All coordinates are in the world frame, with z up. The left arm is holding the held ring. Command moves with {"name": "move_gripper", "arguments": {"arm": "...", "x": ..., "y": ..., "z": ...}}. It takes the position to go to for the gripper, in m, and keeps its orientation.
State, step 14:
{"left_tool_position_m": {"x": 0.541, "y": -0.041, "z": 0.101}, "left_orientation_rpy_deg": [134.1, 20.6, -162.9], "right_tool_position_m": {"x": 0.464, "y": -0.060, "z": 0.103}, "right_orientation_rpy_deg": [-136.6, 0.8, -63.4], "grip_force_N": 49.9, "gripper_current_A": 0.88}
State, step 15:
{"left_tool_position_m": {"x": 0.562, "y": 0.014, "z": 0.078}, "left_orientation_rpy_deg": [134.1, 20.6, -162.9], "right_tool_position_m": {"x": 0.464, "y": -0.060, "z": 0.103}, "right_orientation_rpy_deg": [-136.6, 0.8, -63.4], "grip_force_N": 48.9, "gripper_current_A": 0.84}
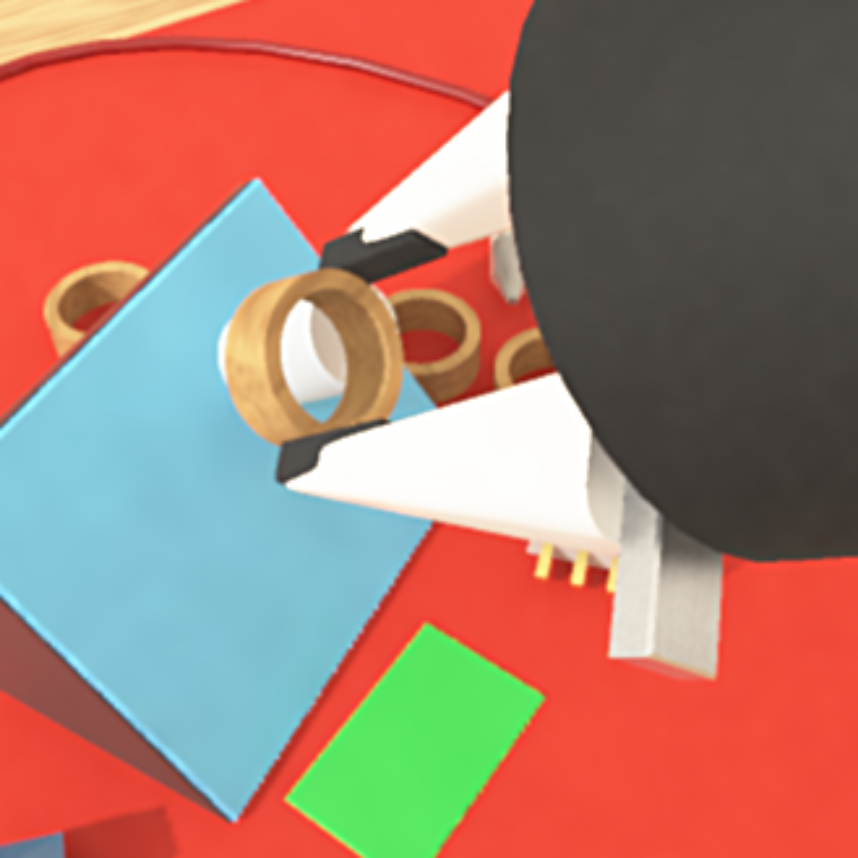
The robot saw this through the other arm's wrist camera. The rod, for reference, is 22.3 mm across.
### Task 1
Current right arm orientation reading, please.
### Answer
[-136.6, 0.8, -63.4]
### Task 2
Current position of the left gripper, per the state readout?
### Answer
{"x": 0.562, "y": 0.014, "z": 0.078}
